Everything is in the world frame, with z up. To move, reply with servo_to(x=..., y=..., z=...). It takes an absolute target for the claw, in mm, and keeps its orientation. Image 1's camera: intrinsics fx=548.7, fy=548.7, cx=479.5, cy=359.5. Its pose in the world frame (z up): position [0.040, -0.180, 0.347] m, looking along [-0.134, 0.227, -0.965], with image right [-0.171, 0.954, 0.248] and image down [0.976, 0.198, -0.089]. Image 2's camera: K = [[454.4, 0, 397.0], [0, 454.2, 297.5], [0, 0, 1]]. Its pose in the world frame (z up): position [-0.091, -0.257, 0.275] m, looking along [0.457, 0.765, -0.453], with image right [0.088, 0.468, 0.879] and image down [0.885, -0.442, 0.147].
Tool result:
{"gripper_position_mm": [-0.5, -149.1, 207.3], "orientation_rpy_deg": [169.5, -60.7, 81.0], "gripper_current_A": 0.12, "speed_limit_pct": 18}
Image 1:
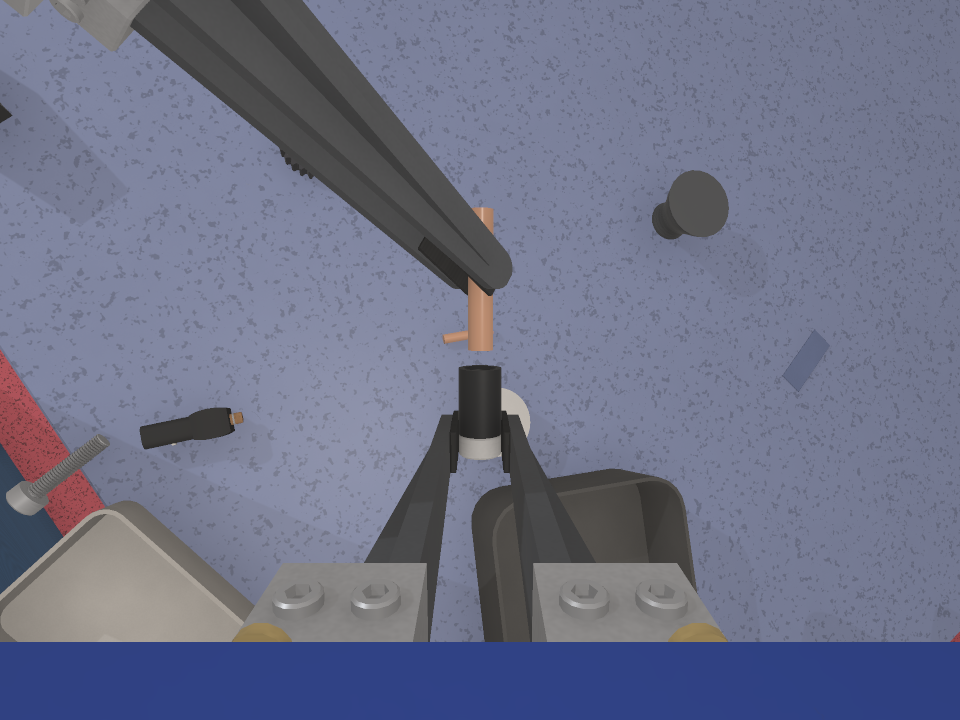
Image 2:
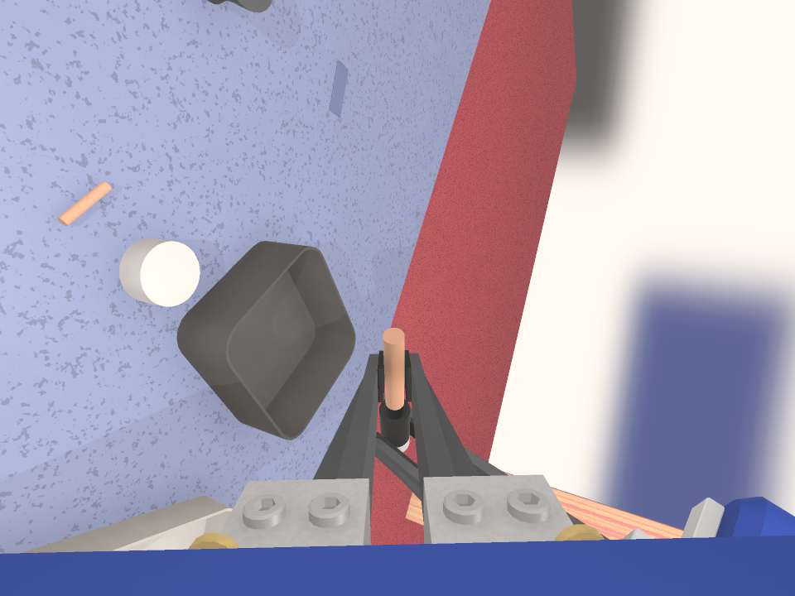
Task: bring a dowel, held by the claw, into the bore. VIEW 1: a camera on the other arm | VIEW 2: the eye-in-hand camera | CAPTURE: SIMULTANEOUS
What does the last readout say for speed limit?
18%

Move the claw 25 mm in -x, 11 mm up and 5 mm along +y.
servo_to(x=-25.5, y=-144.1, z=218.3)

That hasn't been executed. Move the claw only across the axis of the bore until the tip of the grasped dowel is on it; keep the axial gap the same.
servo_to(x=-0.5, y=-149.2, z=207.3)
